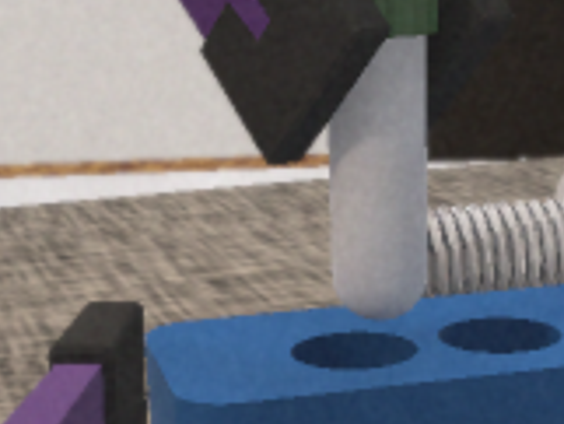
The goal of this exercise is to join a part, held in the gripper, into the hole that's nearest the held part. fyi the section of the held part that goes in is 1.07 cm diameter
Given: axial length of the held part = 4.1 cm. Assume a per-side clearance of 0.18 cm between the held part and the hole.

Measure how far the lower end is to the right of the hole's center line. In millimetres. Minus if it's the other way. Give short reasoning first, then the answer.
Lower end at [380, 317], hole at [354, 350]
Gap along the axis ≈ 3.5 mm
Pushed straight in, it lands at [381, 347]
Its miss has a component of 26.8 px right
Scale that way ≈ 8.88 px/mm
Offset = 26.8 / 8.88 = 3.0 mm
=> 3.0
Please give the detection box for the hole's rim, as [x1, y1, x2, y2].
[291, 331, 417, 369]
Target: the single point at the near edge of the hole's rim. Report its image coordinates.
[354, 369]
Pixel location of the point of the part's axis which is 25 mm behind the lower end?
[376, 94]
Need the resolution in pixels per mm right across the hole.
8.9
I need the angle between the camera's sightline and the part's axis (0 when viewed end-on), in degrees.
74 deg
